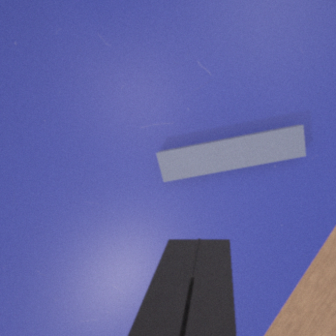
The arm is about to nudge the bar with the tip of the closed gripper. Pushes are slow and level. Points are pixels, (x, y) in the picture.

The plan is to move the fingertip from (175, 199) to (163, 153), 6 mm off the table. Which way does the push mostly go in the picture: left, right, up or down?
up

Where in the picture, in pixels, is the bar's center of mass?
(230, 153)

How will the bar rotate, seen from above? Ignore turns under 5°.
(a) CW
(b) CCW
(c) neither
a
